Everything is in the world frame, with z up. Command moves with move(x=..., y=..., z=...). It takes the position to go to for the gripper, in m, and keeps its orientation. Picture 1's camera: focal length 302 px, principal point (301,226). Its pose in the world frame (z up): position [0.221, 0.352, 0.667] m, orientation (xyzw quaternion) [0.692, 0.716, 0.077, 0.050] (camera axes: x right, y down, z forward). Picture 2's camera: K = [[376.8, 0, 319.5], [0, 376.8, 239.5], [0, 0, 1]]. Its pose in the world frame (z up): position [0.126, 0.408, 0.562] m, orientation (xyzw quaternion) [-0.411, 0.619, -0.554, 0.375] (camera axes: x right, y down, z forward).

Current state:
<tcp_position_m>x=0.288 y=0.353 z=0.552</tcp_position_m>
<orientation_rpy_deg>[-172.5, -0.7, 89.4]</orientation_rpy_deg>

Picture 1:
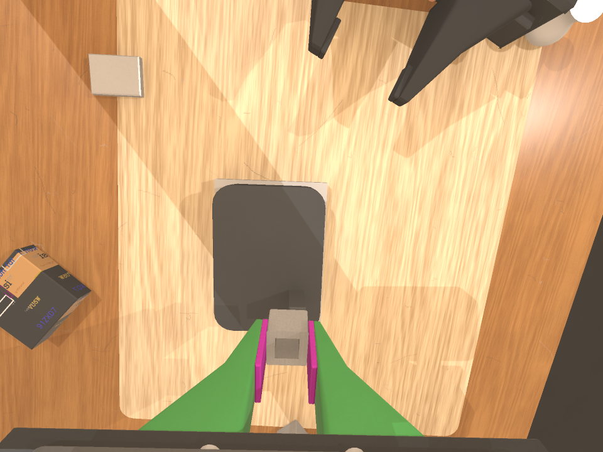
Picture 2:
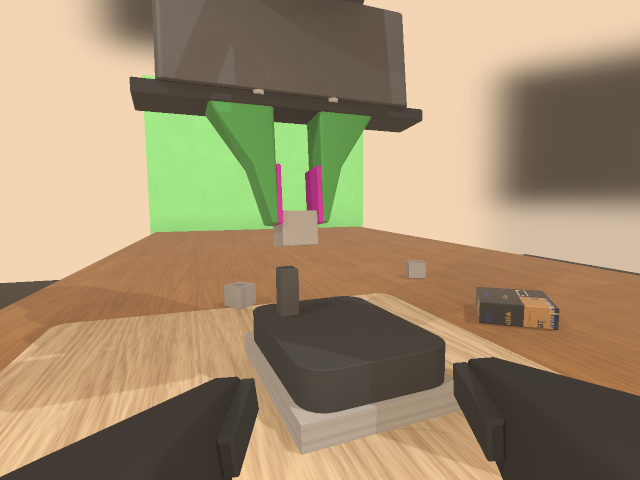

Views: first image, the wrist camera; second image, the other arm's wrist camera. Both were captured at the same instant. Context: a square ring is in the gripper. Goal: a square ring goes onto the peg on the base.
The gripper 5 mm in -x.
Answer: move(x=0.283, y=0.353, z=0.552)

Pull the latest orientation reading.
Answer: [-172.5, -0.7, 89.4]
